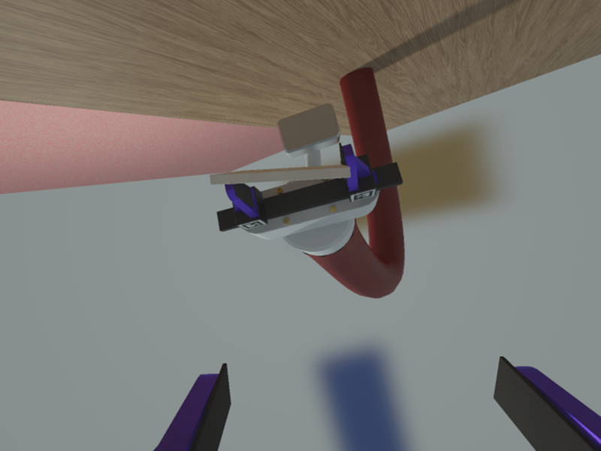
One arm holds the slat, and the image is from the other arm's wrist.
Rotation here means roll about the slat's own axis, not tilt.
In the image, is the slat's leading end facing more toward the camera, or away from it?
toward
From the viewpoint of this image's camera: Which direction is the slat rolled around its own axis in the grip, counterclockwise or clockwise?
clockwise
